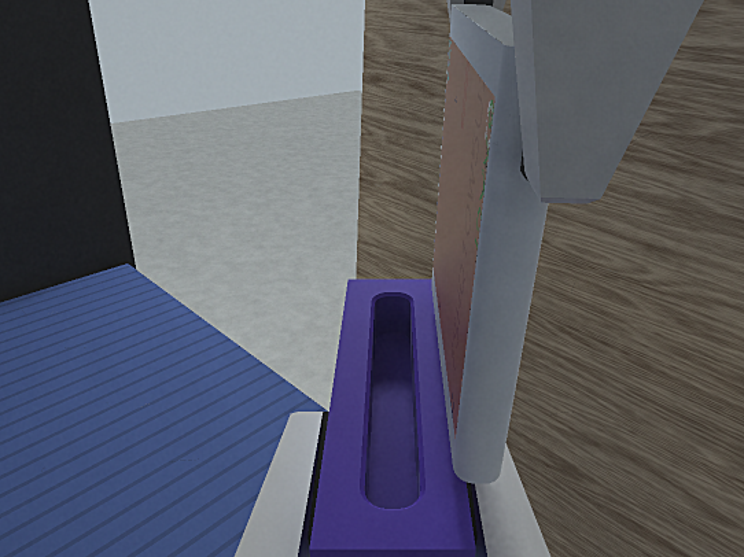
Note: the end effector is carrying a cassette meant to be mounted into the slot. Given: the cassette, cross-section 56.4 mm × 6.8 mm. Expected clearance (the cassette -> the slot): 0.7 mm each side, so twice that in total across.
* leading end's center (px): [458, 357]
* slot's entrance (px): [392, 373]
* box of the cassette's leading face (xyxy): [432, 280, 498, 482]
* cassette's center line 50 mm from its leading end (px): [489, 69]
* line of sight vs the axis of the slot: 51 degrees
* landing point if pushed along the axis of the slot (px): [457, 372]
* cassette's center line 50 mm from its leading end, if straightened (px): [478, 68]
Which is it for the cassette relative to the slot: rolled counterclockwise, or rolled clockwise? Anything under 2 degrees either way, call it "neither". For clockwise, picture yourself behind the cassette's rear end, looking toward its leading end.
neither
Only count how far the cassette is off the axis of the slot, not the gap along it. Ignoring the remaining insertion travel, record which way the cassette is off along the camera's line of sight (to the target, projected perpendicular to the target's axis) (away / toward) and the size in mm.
Away, 1.2 mm
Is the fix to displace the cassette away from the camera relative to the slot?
No
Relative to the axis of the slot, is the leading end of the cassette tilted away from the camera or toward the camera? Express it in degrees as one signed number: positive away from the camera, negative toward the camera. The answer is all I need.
1
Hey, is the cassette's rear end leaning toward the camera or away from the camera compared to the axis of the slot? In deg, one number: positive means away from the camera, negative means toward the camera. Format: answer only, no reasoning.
-1
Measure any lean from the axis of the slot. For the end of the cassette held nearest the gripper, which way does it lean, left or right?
right
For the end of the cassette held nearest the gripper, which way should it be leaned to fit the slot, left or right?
left
